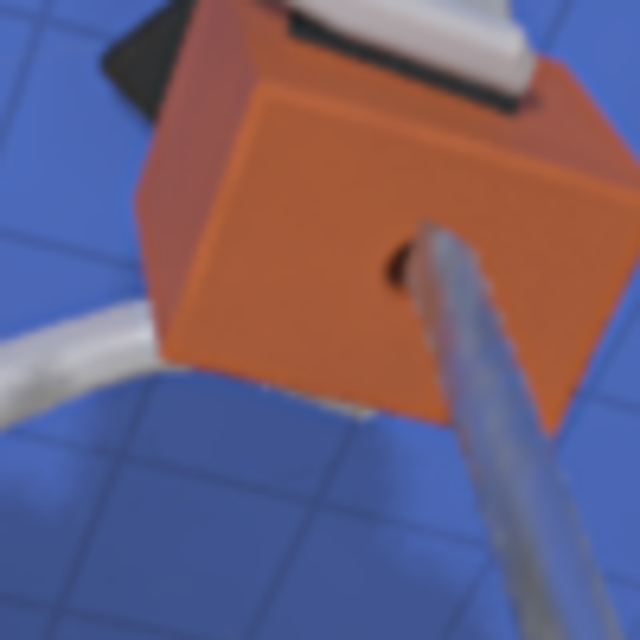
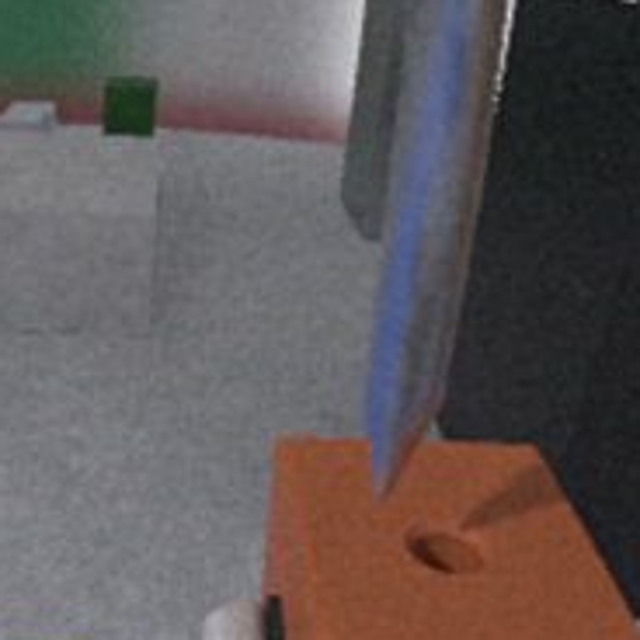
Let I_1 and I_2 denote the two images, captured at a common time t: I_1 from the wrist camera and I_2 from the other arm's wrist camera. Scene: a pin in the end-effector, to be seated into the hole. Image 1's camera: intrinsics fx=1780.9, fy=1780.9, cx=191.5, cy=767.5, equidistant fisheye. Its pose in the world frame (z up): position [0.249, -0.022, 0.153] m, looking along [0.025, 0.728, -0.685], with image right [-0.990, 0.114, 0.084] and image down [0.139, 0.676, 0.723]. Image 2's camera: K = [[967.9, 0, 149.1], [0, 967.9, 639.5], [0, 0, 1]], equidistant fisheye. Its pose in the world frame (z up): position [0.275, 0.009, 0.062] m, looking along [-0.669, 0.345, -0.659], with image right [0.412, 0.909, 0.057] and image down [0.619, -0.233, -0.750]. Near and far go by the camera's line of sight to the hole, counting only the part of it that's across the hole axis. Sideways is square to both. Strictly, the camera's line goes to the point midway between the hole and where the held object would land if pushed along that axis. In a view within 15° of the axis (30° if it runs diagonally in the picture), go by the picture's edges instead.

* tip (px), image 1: [424, 221]
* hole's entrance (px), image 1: [424, 274]
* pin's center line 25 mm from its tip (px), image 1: [479, 371]
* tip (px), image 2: [381, 495]
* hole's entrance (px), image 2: [449, 546]
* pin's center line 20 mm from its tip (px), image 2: [424, 253]
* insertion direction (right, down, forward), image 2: [0.00, 0.75, 0.66]
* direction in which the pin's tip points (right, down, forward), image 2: [-0.01, 0.72, 0.70]
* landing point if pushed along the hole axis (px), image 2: [367, 582]
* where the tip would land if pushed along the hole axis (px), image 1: [405, 179]

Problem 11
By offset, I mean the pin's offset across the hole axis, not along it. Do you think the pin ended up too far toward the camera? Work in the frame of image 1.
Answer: Yes

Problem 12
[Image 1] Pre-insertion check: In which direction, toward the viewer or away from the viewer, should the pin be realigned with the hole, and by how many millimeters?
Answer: Away from the viewer, 9.7 mm

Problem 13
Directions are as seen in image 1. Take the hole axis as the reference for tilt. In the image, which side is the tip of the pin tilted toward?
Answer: Right

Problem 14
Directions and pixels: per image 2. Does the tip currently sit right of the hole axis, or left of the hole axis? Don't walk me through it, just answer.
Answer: left
